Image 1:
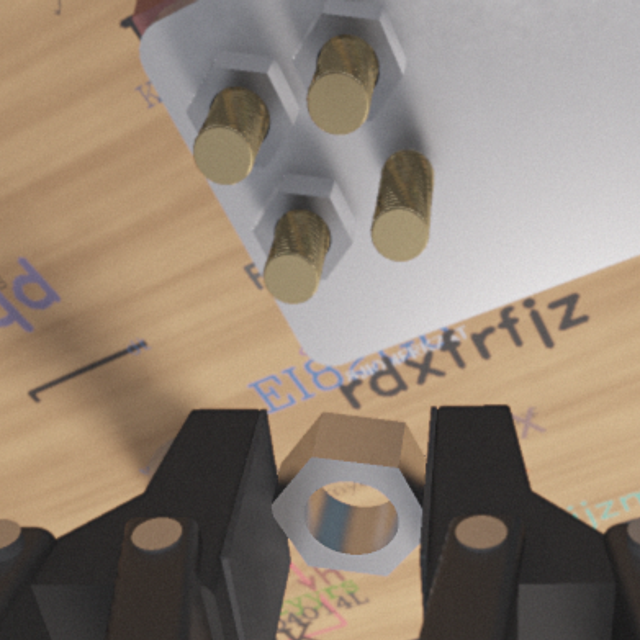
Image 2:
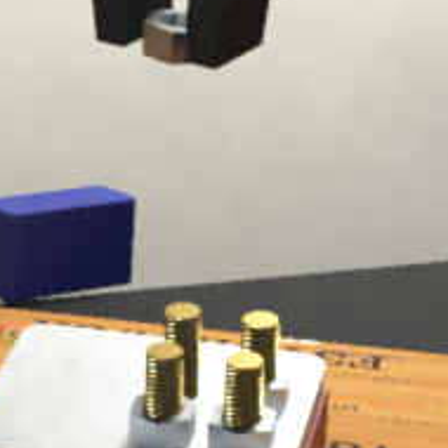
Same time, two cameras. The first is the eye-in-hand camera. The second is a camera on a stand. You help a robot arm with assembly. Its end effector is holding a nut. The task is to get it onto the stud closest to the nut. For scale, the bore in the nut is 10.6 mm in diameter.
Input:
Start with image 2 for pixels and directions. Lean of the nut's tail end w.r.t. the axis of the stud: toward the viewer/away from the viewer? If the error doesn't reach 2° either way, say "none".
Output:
none

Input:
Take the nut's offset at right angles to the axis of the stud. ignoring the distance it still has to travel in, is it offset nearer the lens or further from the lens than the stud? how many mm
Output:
nearer the lens, 4 mm

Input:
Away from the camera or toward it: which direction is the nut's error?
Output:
Toward the camera.

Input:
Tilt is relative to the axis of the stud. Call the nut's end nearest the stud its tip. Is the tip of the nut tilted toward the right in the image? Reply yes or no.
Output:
no

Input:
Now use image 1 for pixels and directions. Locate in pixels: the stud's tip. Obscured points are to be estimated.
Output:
(399, 235)

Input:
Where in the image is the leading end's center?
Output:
(360, 471)

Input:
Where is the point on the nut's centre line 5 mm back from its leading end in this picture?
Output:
(355, 499)

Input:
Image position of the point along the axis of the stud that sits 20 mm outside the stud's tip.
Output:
(391, 293)

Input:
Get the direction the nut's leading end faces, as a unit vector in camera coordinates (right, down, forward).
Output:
[0.09, -0.70, 0.71]

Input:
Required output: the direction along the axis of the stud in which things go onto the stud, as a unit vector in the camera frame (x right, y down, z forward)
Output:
[0.06, -0.67, 0.74]

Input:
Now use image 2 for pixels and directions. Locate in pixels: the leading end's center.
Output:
(177, 53)

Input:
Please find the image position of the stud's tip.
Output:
(183, 310)

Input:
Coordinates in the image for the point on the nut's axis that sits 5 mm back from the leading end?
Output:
(179, 34)

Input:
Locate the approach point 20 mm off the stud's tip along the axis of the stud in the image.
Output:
(184, 241)

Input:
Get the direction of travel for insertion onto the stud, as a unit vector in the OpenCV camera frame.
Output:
[0.00, 0.89, 0.46]

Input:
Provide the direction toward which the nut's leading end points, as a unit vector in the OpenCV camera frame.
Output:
[-0.05, 0.89, 0.46]

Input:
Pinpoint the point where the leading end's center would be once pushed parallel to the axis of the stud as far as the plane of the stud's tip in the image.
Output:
(171, 317)

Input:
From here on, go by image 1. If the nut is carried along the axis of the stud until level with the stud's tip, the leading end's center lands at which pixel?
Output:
(399, 205)
